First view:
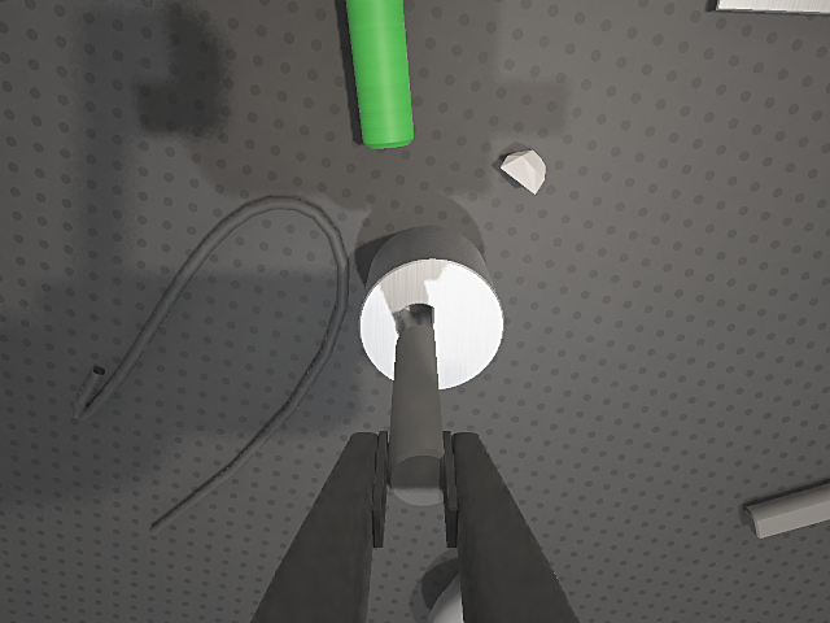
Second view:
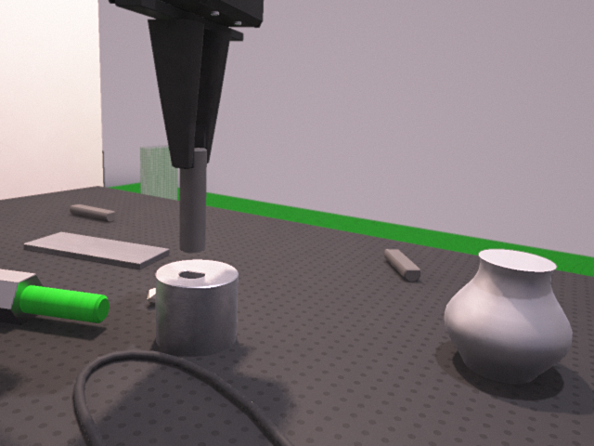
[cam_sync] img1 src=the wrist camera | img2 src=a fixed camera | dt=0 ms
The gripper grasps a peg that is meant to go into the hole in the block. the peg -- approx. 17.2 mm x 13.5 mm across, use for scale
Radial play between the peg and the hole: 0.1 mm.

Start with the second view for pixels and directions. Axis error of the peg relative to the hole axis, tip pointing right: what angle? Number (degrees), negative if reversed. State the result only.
0
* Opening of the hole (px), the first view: (419, 325)
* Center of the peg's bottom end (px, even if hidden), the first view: (420, 345)
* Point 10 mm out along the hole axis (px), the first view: (419, 337)
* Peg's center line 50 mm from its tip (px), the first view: (421, 434)
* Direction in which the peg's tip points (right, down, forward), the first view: [0.00, -0.41, 0.91]
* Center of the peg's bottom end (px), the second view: (192, 249)
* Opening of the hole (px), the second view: (192, 273)
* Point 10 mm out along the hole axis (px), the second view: (192, 259)
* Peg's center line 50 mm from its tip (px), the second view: (193, 175)
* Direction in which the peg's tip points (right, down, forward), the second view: [-0.05, 0.97, 0.24]
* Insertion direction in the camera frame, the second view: [-0.06, 0.97, 0.23]
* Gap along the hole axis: 16.9 mm
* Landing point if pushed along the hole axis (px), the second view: (192, 273)
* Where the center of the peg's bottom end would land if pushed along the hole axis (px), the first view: (419, 325)
